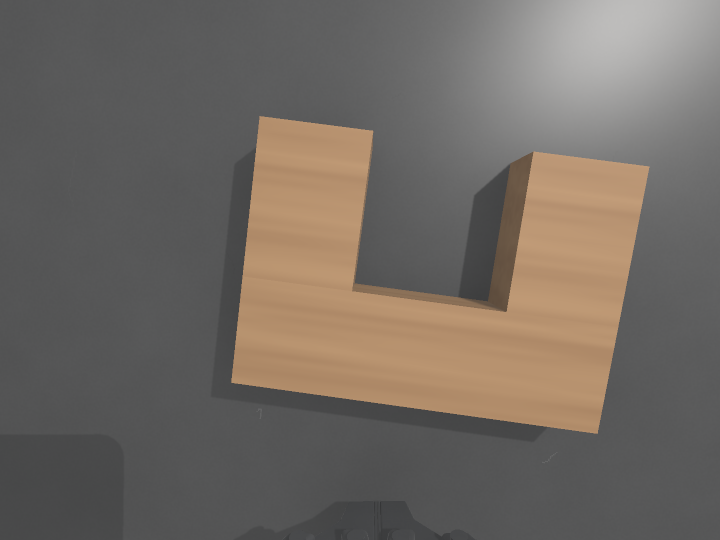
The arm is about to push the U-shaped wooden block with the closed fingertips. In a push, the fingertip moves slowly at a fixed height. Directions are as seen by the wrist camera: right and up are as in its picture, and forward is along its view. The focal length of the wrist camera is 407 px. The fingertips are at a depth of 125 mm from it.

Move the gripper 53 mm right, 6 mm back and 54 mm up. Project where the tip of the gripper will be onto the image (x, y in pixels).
[560, 343]

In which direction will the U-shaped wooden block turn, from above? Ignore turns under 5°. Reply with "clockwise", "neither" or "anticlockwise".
anticlockwise

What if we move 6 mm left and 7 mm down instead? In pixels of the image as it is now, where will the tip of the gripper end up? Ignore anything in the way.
[356, 539]

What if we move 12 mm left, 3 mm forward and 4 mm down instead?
[339, 523]
